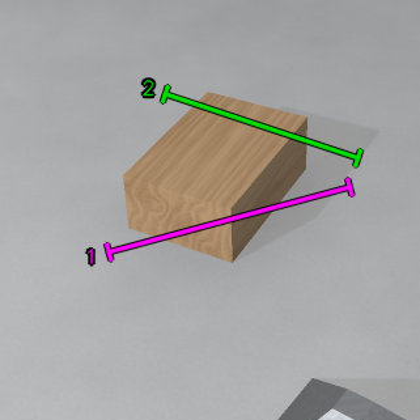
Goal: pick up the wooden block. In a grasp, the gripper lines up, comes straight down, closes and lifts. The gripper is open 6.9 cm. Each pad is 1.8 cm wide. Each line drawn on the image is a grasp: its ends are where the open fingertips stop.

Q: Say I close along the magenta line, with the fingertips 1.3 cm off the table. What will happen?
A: It slips out as the fingers close.
